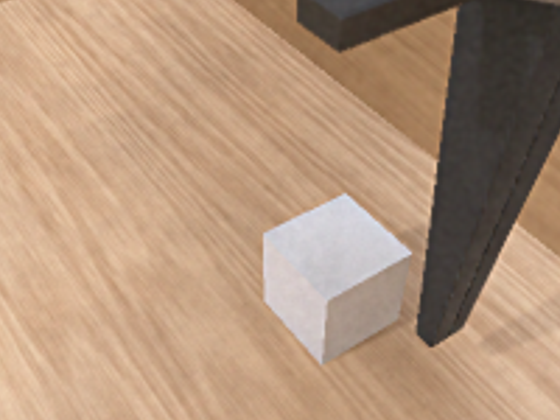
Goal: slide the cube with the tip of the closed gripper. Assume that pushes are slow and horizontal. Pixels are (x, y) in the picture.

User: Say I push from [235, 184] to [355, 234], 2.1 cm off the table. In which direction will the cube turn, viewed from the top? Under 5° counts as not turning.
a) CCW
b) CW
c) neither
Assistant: b
